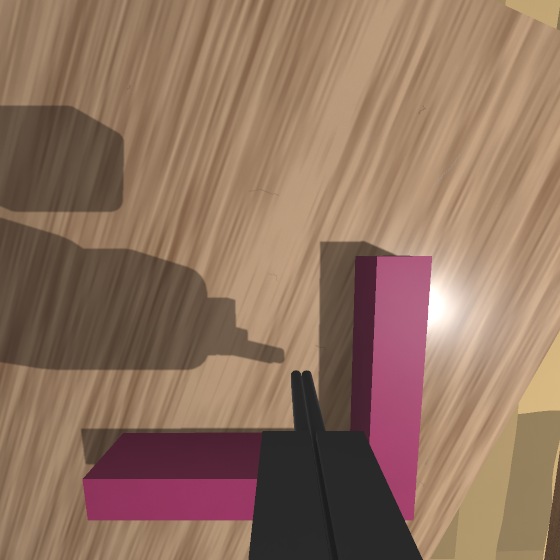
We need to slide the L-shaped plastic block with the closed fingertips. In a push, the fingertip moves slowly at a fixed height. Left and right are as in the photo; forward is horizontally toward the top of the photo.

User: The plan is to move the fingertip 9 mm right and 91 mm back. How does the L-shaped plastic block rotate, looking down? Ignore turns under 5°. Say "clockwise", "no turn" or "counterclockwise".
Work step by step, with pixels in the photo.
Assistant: The push goes from [301, 377] to [314, 526].
In the photo, it goes mostly down.
The center of mass is at [302, 429]. Projected to the push's height, it's at [303, 434].
The push's line passes through the center of mass.
Pushing down, through the center of mass, slides it with almost no turn.
Answer: no turn
